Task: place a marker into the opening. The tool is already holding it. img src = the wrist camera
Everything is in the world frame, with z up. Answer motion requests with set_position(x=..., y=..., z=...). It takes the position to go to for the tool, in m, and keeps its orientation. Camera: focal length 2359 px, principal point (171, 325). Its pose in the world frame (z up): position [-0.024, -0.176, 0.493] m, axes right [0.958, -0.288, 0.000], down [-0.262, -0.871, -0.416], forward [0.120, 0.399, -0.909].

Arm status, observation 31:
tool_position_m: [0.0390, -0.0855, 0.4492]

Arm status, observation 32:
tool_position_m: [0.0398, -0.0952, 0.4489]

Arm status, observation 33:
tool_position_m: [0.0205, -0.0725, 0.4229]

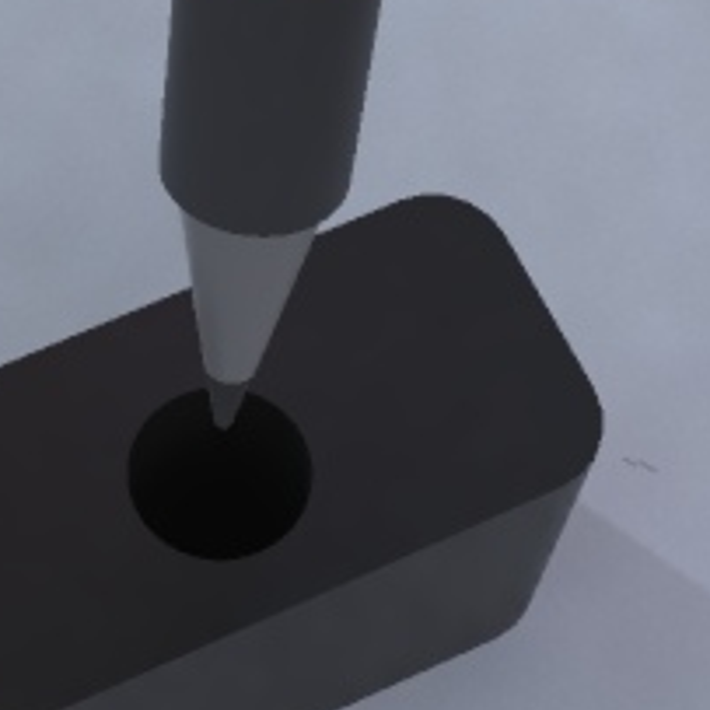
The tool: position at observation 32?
[0.0398, -0.0952, 0.4489]
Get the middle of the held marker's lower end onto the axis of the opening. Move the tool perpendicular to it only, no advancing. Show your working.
Now at [0.0205, -0.0725, 0.4229]
Move by [0.0014, 0.0040, 0.0000]
x: 0.0205 + 0.0014 = 0.0219
y: -0.0725 + 0.0040 = -0.0685
z: 0.4229 + 0.0000 = 0.4229
=> set_position(x=0.0219, y=-0.0685, z=0.4229)
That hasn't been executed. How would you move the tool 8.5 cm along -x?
set_position(x=-0.0645, y=-0.0725, z=0.4229)
